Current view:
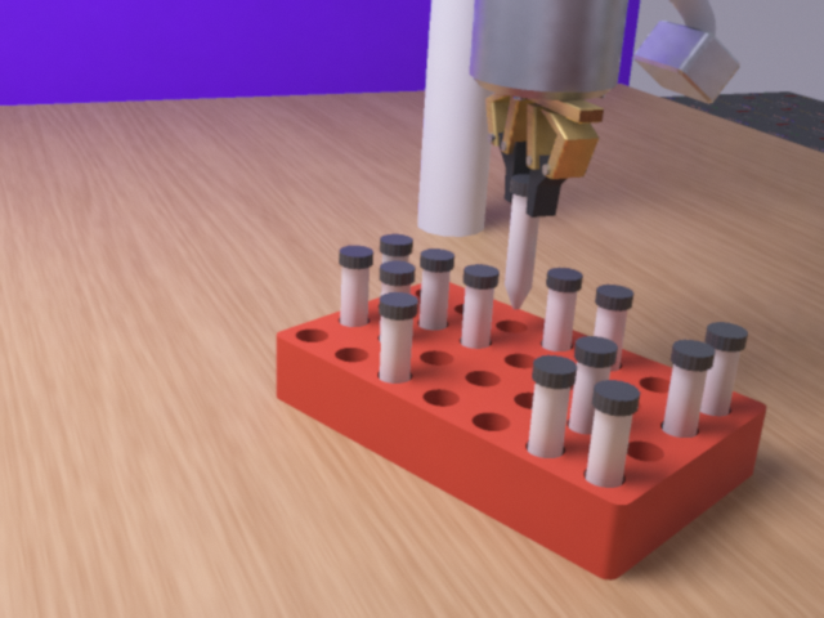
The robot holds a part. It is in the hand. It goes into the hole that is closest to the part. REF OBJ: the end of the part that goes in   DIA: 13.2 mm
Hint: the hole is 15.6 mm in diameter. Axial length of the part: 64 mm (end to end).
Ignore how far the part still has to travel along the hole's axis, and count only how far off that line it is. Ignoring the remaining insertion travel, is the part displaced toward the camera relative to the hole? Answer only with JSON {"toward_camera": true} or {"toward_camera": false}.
{"toward_camera": true}
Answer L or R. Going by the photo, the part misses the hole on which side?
R
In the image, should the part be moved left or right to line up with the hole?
Left
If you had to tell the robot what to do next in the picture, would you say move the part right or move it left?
I'd say move it left.
